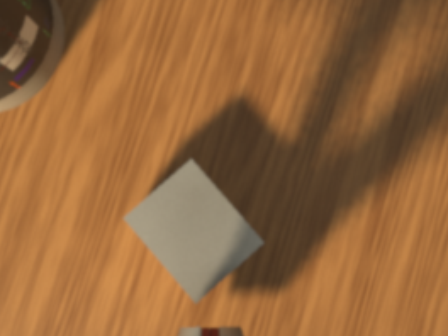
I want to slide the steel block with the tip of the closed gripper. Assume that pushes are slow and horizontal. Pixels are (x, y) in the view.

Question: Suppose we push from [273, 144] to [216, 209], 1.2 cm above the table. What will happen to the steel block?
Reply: It slides along with almost no turn.
